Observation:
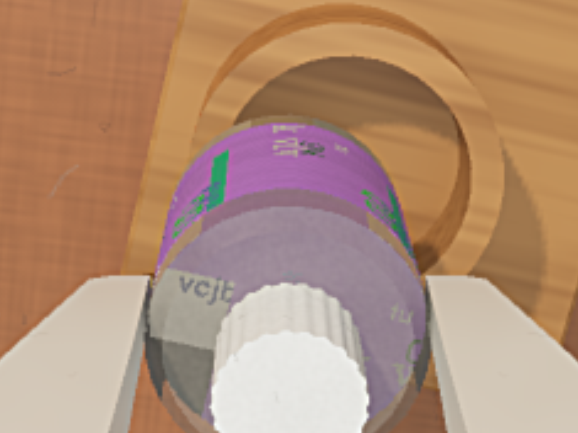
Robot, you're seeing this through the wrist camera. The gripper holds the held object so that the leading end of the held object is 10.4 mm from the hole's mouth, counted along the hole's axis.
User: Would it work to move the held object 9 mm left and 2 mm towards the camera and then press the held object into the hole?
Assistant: No. That move goes the wrong way. Tilt the held object's tail end 3° towards the camera, pivoting on its leading end. Shift the held object 9 mm right and 2 mm towards the camera. Then guide it straight in.

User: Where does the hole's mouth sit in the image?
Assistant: (345, 180)

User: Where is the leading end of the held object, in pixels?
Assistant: (284, 222)

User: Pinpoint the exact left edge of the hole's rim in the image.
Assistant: (219, 189)

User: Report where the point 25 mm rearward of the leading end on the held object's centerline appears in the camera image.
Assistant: (286, 296)

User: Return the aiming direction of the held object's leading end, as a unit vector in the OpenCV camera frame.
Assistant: [-0.01, -0.27, 0.96]

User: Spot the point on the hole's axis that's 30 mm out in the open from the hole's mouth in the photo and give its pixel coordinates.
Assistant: (355, 245)

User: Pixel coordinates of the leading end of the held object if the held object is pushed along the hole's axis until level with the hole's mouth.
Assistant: (284, 201)

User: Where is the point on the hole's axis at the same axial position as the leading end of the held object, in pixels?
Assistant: (348, 200)

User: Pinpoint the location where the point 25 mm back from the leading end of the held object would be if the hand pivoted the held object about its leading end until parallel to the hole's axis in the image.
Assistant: (284, 284)
